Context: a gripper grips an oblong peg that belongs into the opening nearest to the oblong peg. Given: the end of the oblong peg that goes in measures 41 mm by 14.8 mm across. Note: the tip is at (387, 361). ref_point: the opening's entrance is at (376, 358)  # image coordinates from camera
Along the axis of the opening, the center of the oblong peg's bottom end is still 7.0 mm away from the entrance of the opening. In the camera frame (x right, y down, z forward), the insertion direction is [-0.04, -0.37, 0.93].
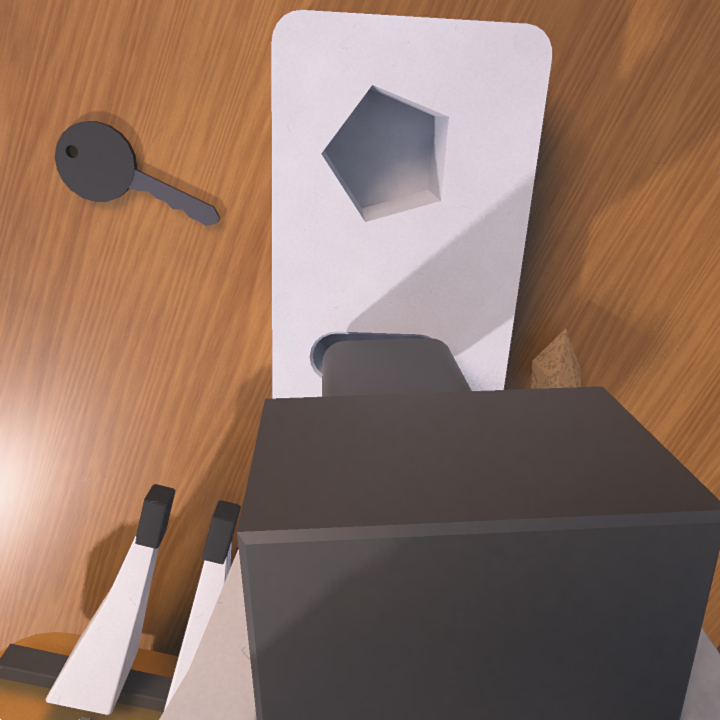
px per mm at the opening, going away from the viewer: 2.8
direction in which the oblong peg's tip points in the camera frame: [-0.05, -0.36, 0.93]
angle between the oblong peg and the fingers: 18°
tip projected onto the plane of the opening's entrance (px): (385, 353)

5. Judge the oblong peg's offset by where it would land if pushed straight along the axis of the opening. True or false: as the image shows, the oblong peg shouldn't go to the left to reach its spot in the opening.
False

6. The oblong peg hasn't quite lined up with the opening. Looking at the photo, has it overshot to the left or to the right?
It has overshot to the right.

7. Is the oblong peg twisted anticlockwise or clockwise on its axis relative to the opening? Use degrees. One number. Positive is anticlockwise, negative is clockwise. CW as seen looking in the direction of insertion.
4

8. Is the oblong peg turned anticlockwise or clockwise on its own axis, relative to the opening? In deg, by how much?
4° anticlockwise

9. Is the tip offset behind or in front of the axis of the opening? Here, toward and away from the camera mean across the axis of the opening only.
in front

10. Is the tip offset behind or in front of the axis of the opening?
in front

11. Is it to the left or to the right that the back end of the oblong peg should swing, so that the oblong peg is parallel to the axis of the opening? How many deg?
1° left
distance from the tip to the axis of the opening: 3.3 mm
